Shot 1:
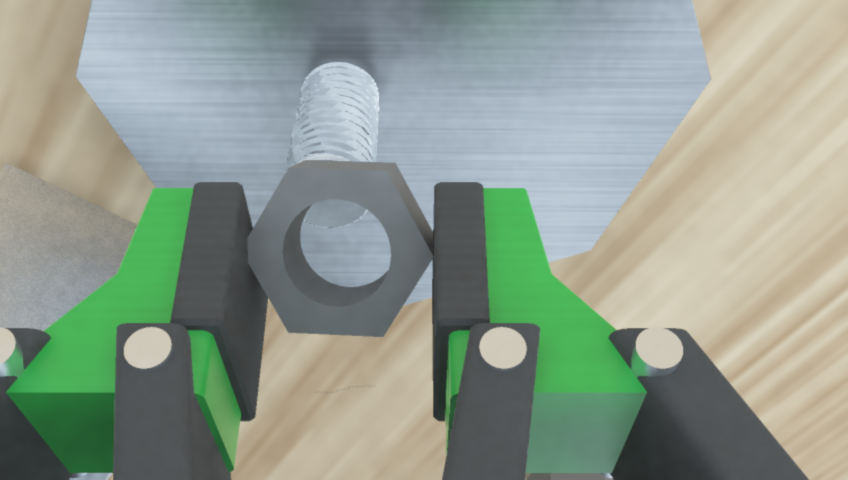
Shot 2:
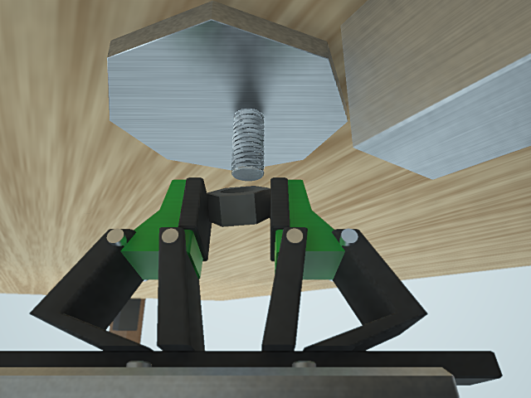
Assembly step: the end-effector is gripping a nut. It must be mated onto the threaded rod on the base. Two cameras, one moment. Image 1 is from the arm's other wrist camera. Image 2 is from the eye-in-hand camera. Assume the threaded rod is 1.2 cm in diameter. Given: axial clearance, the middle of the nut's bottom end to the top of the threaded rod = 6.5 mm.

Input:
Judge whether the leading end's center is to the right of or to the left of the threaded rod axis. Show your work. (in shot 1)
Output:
Leading end at (349, 238), threaded rod at (328, 194)
Gap along the axis ≈ 6.5 mm
Pushed straight on, it lands at (352, 206)
Its miss has a component of 25.6 px to the right
Scale that way ≈ 7.78 px/mm
Offset = 25.6 / 7.78 = 3.3 mm
=> Right
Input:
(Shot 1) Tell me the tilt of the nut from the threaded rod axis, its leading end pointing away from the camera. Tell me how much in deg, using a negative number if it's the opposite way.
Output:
29
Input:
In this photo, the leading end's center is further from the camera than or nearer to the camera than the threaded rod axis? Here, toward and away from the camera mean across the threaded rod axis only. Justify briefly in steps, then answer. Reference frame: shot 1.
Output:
Shot 1: leading end at (349, 238), threaded rod at (328, 194)
Shot 2: leading end at (238, 190), threaded rod at (247, 175)
Let g be the gap along the axis, d the offset away from shot 1's camera, and s the offset to the right in shot 1
s ≈ 3.3 mm
In shot 1 it looks 5.0 mm out along the axis: 0.61 g + 0.8 d - 0.02 s = 5.0
In shot 2 it looks 5.3 mm out along the axis: 0.91 g - 0.41 d - 0.03 s = 5.3
Solving: g = 6.5 mm, d = 1.3 mm
=> Further
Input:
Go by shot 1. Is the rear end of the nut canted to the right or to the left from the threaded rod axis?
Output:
Left
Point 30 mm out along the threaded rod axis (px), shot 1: (306, 367)
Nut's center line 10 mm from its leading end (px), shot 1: (336, 253)
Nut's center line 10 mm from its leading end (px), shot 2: (240, 218)
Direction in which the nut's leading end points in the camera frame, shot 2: [-0.07, -0.98, -0.16]
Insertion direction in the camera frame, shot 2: [0.00, -0.94, 0.35]
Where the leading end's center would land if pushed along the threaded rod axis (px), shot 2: (238, 172)
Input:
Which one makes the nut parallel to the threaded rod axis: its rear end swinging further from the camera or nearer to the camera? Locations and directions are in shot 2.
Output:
Nearer
